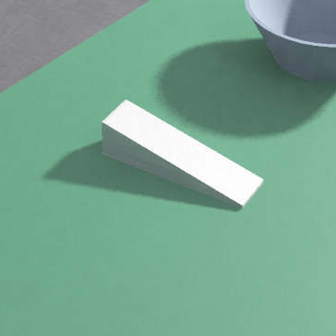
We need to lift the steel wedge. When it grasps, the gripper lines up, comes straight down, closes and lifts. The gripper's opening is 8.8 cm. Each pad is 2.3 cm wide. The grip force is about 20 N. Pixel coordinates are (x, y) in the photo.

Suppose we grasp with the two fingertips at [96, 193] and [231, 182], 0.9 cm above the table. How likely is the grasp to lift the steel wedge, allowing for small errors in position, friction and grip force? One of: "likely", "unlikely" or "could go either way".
unlikely
